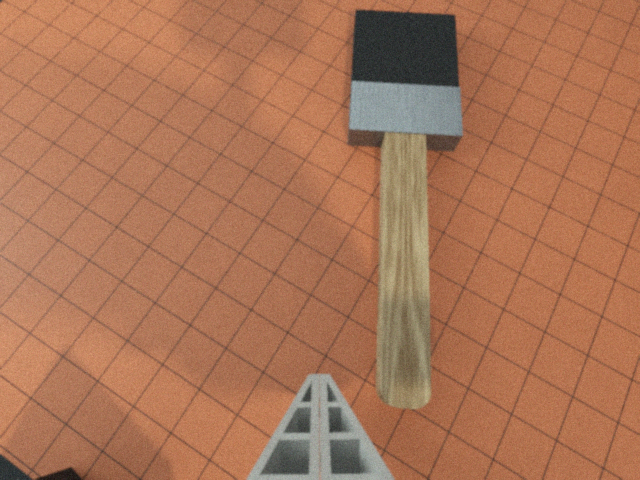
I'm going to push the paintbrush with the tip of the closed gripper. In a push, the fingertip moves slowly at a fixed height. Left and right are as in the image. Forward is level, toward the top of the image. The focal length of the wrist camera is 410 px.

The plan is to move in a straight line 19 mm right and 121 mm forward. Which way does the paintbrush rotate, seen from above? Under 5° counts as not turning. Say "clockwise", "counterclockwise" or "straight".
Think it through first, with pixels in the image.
The push goes from (319, 391) to (361, 110).
In the image, it goes mostly up.
The center of mass is at (402, 141).
The push's line passes left of the center of mass.
Pushing up, left of the center of mass, turns it clockwise.
Answer: clockwise
